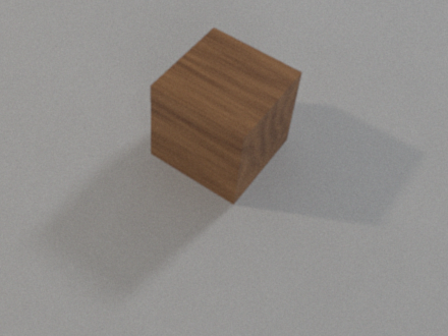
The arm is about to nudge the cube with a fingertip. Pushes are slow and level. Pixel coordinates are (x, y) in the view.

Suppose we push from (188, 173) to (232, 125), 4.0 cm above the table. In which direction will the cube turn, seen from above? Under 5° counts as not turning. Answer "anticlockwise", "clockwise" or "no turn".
anticlockwise
